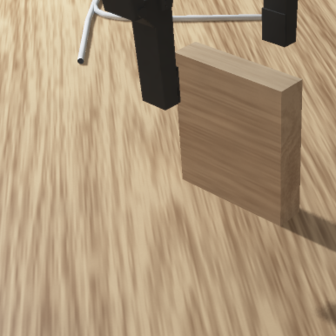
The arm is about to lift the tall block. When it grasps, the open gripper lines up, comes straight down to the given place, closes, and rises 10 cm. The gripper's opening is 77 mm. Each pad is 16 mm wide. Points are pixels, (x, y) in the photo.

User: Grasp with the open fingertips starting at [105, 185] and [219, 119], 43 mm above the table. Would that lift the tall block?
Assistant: No.
